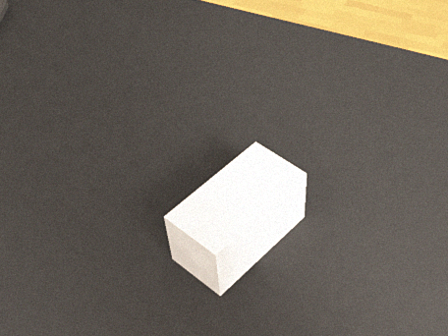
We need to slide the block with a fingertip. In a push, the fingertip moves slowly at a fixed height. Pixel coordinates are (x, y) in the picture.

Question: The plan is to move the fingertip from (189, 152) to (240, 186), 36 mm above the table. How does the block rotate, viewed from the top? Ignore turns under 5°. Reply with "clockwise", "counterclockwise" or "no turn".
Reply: clockwise
